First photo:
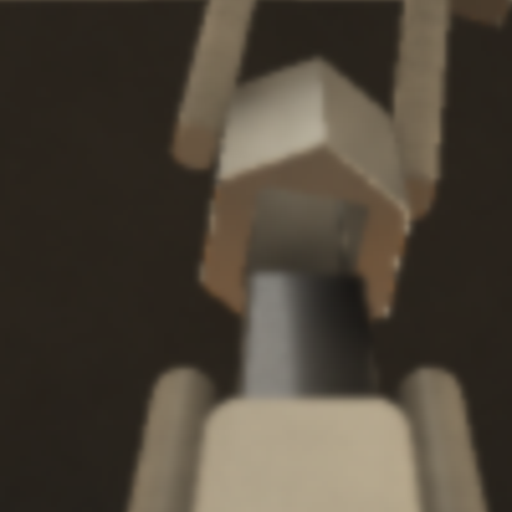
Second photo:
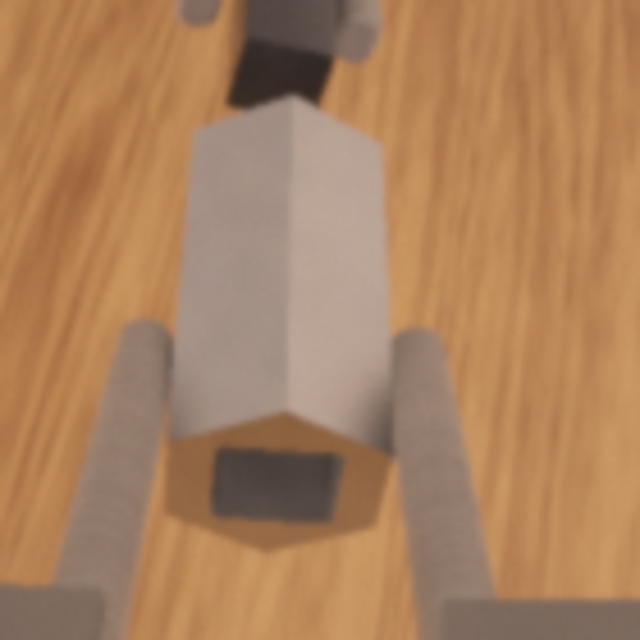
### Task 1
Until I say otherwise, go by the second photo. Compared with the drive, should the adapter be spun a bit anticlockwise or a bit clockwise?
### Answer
clockwise
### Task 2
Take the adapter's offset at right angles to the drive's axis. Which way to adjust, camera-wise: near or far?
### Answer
Far.
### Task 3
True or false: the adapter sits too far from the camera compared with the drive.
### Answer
False
